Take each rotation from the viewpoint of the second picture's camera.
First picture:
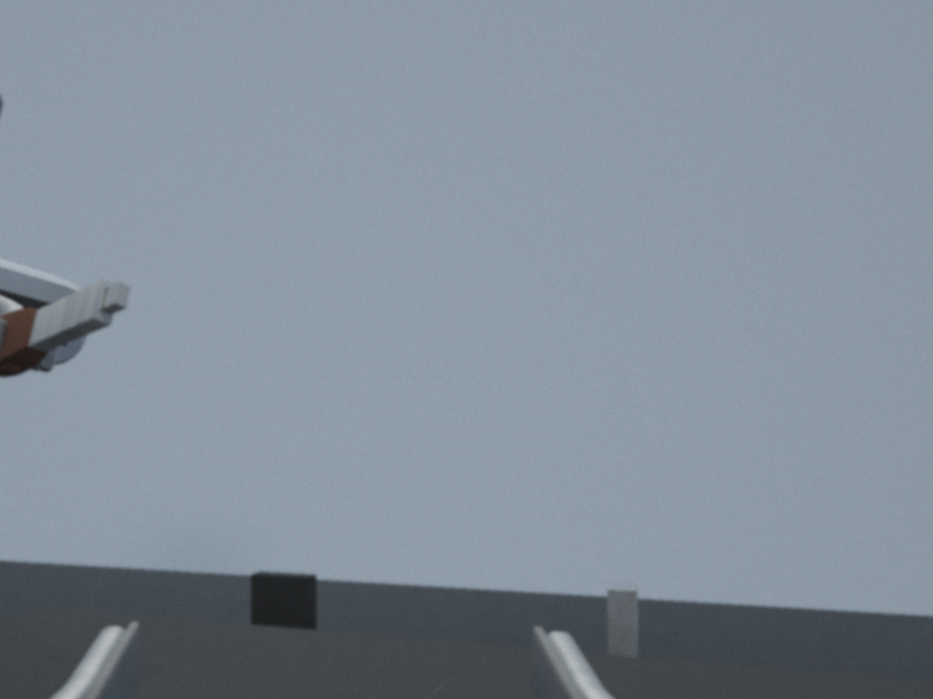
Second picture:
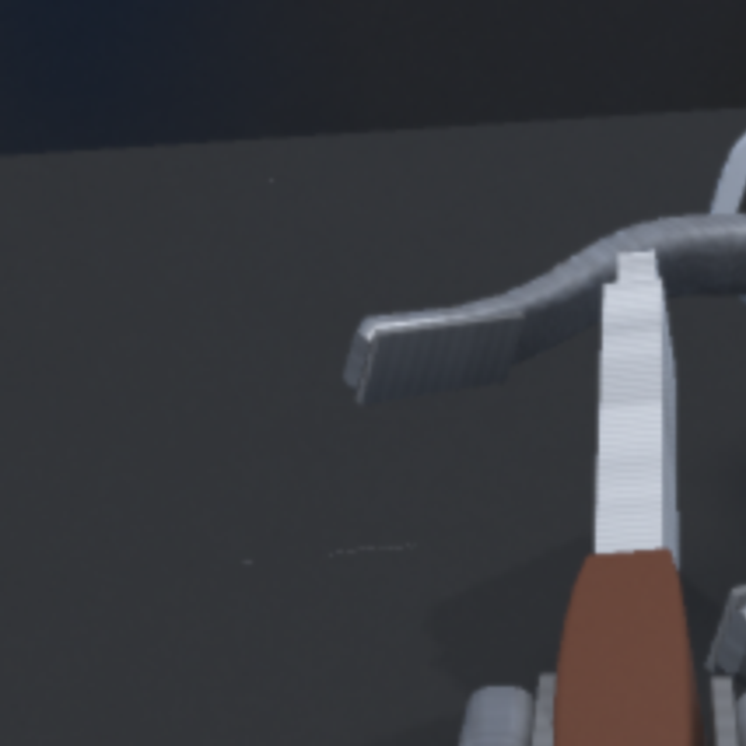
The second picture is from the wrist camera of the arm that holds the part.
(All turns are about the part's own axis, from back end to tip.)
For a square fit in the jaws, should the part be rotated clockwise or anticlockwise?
Clockwise
